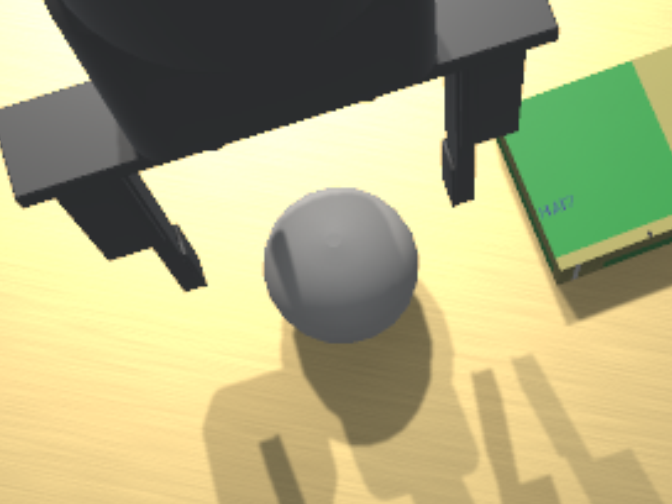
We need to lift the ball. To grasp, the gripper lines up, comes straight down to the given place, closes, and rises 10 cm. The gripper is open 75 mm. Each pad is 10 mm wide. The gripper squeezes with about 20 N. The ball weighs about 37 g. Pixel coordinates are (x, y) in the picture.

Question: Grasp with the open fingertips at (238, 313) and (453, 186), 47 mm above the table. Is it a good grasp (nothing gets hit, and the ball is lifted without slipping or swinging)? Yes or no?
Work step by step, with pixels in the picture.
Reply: Way in: clear.
The fingers overlap it by 2 mm from their tips.
They meet a corner or a slope.
That's too steep for friction to hold.
Answer: No
